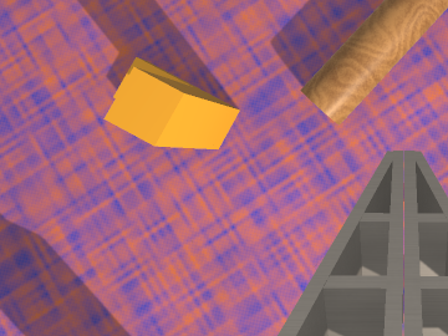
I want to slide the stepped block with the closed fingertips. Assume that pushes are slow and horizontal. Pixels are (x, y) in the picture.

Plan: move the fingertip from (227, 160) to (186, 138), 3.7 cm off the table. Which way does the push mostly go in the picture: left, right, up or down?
left

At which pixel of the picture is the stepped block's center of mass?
(177, 109)

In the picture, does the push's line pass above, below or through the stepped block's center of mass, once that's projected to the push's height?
Below it

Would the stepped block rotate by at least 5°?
Yes
